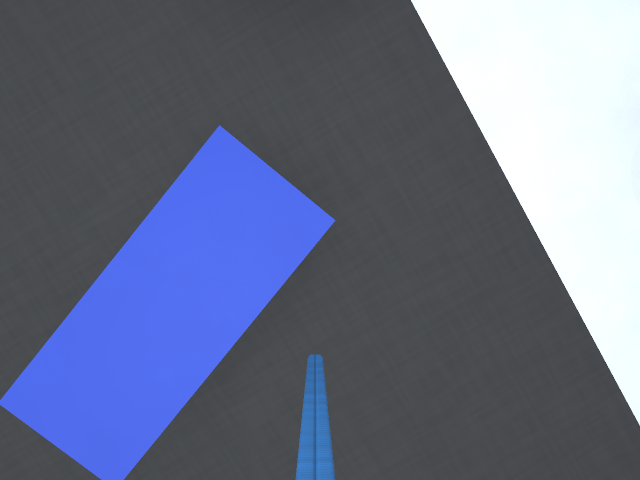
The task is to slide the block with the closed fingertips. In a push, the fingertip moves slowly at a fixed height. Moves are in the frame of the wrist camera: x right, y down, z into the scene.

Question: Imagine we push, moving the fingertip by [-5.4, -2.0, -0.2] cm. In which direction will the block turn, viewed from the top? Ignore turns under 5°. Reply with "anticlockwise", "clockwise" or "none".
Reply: none

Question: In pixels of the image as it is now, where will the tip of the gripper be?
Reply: [193, 314]

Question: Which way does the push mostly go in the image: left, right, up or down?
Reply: left

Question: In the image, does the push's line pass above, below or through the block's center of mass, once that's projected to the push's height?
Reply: Through it
